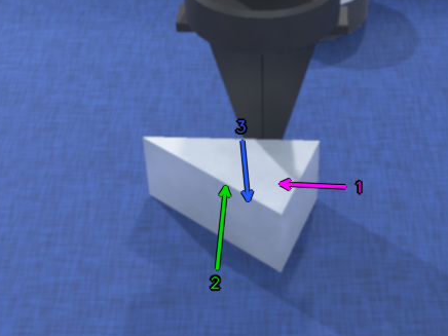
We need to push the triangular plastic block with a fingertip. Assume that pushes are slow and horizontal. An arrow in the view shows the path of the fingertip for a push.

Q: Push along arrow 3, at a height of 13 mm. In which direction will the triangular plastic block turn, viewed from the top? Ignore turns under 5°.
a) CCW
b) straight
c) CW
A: b
